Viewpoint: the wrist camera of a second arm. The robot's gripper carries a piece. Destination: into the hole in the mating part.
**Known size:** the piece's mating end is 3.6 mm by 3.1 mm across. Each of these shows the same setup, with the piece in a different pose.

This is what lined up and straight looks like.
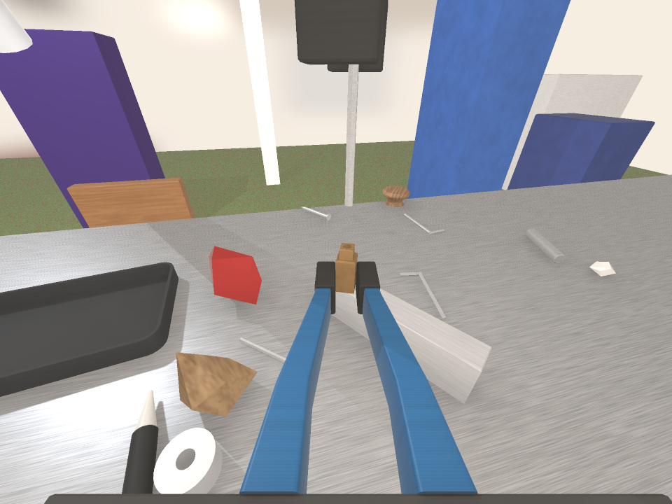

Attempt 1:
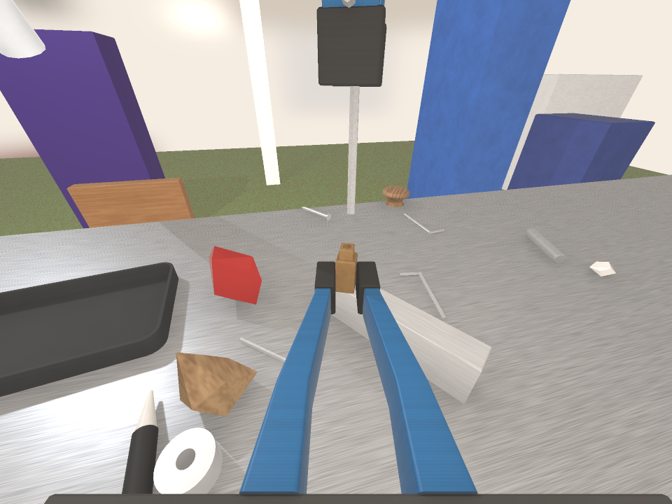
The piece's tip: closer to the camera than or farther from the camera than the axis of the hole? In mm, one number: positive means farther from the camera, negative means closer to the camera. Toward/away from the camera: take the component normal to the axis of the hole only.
1

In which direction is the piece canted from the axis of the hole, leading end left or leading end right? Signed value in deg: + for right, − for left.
1

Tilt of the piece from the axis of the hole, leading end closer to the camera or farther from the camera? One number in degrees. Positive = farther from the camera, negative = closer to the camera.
-7
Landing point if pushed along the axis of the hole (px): [349, 245]
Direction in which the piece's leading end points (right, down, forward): [-0.01, 0.91, 0.42]

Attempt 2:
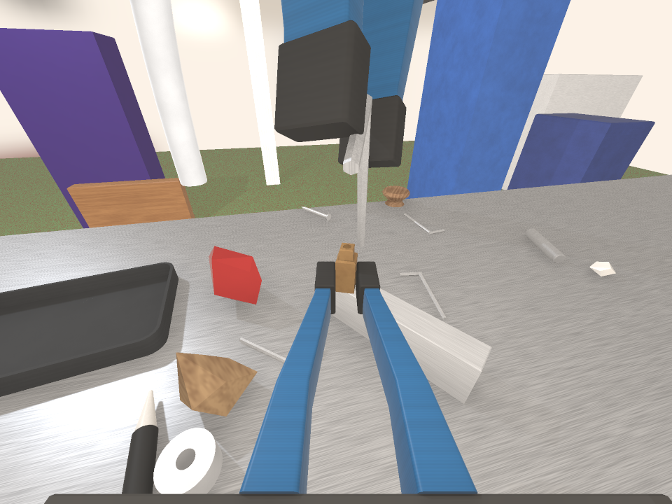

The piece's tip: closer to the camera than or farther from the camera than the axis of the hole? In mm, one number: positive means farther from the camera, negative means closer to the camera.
-1

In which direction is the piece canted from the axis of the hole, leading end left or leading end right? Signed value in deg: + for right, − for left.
2

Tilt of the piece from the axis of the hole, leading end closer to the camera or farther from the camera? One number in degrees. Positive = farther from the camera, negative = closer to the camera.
27
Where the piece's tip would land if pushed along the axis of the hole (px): [360, 247]
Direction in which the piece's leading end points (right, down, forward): [0.07, 0.51, 0.86]

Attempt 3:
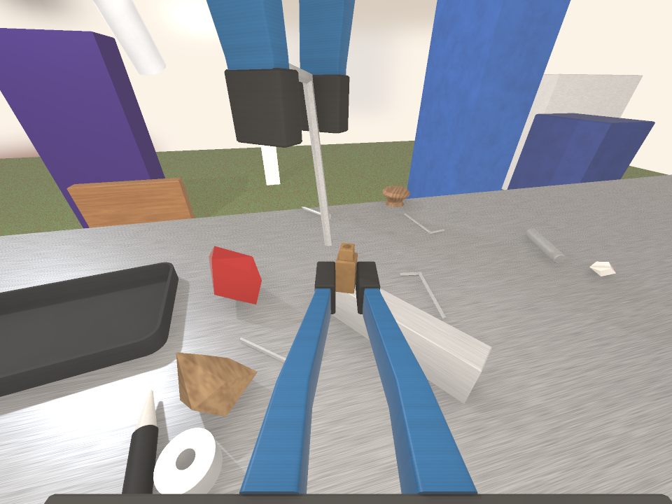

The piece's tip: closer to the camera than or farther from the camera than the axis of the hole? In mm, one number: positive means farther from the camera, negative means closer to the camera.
-1

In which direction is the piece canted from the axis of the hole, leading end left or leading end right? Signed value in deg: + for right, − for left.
6

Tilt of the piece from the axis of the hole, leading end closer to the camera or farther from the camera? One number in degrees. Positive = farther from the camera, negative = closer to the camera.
-4
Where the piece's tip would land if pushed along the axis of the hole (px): [328, 247]
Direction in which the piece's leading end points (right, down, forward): [0.10, 0.88, 0.47]

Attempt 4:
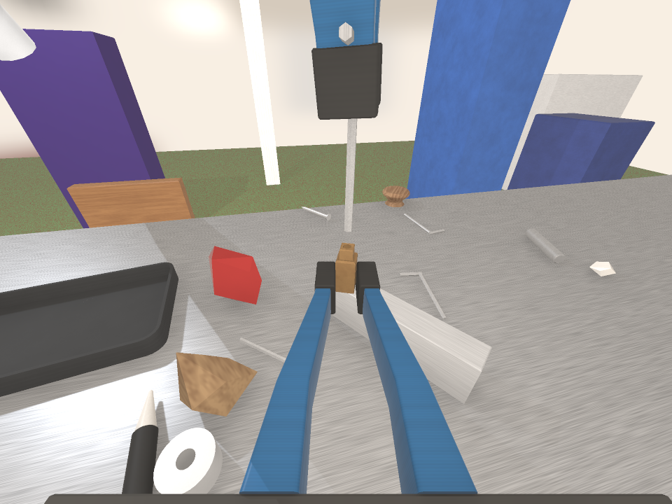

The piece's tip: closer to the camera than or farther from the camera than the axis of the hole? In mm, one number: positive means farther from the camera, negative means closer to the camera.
-1

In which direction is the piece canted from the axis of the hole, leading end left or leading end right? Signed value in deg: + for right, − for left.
0

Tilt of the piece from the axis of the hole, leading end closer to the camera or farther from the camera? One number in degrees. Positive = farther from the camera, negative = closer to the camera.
-2
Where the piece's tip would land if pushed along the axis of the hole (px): [347, 248]
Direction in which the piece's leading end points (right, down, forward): [-0.01, 0.87, 0.49]
